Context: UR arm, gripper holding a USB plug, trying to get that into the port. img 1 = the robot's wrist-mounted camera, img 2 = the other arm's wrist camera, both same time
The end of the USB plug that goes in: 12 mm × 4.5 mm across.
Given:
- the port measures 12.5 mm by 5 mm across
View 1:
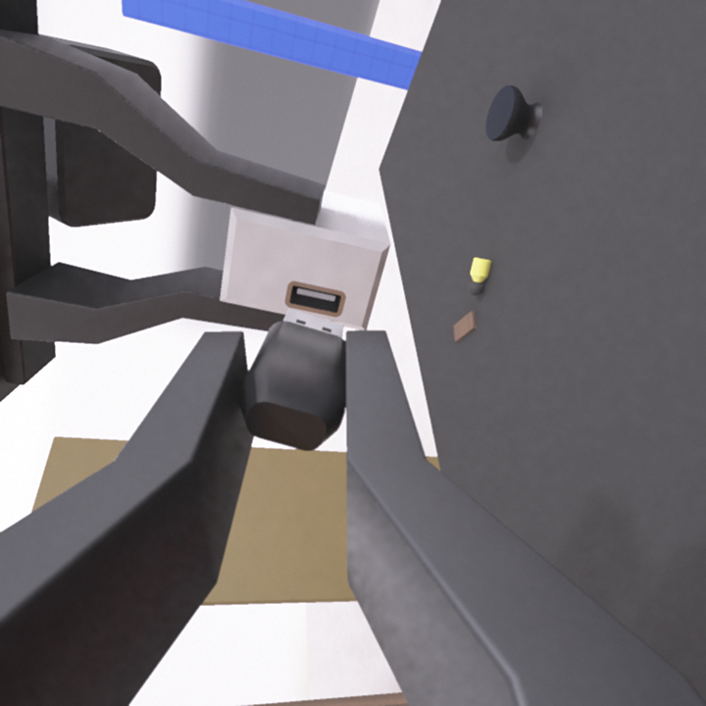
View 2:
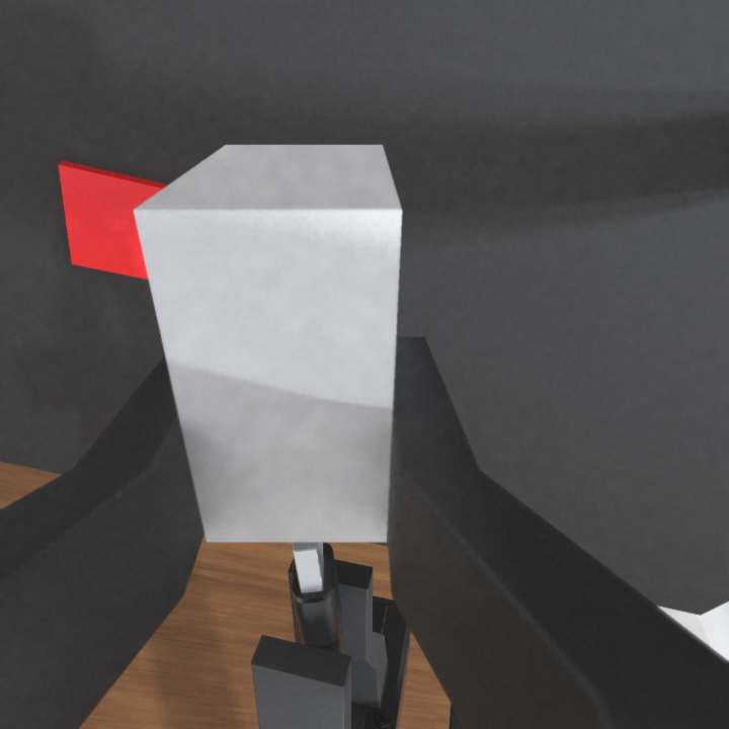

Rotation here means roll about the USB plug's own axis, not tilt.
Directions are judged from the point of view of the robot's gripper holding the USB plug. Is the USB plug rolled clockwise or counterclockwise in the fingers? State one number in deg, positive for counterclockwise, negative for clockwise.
-17.2
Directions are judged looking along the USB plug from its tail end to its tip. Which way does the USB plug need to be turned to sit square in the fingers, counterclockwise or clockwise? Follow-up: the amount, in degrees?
counterclockwise, 17.2°
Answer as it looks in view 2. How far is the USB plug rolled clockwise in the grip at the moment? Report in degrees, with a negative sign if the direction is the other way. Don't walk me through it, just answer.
-17.2
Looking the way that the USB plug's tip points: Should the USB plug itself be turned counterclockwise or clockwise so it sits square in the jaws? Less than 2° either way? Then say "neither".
counterclockwise
